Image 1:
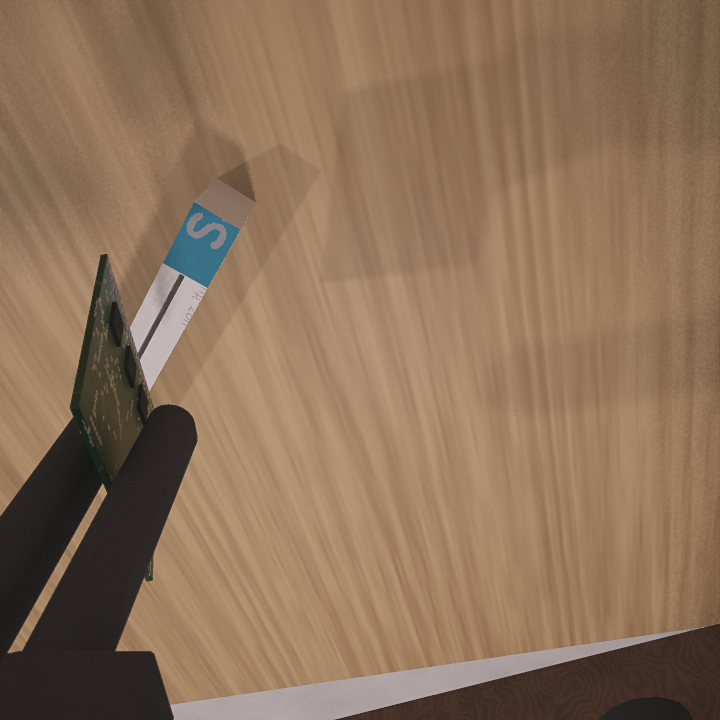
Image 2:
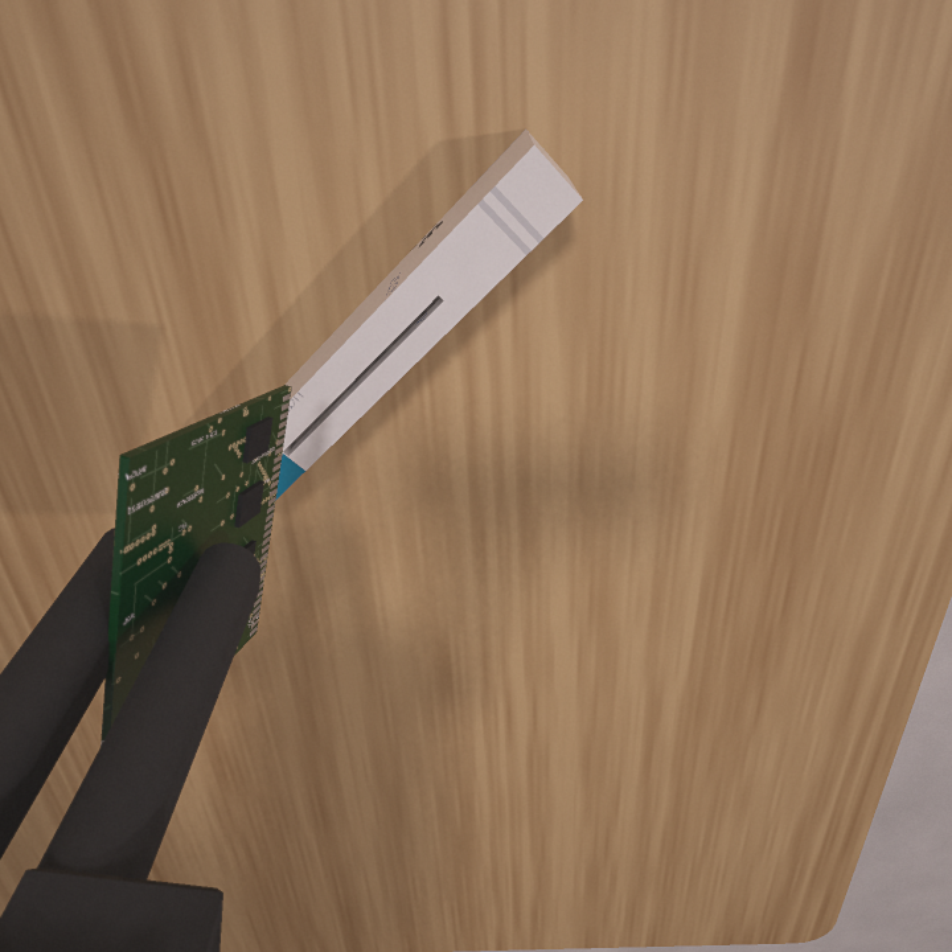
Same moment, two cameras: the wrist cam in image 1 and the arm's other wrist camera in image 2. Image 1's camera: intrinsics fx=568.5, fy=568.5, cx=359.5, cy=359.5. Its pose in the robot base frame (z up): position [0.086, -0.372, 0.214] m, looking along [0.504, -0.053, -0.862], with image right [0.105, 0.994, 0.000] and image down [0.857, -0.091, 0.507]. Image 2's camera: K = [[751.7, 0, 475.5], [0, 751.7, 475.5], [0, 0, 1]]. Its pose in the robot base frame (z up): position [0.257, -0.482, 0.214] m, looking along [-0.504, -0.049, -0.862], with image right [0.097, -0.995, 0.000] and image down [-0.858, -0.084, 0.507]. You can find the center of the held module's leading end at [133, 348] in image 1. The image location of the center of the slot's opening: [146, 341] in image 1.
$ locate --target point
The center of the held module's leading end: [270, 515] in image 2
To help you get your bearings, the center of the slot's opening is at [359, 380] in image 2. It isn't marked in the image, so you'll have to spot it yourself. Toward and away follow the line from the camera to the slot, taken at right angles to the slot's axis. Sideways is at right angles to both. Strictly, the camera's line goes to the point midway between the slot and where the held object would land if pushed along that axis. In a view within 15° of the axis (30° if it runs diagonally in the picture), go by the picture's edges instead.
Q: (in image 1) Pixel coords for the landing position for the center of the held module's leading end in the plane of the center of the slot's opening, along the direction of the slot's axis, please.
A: [172, 293]
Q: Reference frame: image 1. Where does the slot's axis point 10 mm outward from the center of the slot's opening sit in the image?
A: [137, 355]
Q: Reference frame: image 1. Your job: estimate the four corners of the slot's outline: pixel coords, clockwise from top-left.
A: [178, 275], [183, 278], [118, 400], [113, 397]
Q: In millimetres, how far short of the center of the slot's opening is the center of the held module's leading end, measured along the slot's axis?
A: 39 mm
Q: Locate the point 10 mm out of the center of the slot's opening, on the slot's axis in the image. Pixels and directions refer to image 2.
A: [353, 396]
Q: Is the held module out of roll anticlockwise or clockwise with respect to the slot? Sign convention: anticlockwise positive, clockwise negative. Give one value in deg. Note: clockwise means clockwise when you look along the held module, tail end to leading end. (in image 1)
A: 33
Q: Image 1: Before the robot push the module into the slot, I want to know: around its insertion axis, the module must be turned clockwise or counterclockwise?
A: Clockwise
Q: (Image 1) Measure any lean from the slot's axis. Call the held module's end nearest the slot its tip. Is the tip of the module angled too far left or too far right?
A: Too far left
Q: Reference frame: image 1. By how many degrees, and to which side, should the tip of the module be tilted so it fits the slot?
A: 17° to the right
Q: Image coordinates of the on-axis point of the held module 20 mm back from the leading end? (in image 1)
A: [128, 396]
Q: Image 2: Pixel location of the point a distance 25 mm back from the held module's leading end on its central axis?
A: [212, 559]
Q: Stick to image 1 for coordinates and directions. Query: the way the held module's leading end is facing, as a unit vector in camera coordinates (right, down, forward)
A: [-0.23, -0.64, 0.74]
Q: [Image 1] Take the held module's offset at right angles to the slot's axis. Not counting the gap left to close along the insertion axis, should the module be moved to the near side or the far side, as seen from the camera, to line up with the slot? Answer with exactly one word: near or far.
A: far
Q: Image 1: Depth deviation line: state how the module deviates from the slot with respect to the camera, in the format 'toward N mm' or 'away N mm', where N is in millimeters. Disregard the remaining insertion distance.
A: toward 23 mm
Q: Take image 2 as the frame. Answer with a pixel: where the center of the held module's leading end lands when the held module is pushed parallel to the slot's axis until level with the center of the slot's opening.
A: [304, 436]
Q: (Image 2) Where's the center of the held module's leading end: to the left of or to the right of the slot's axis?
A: Left
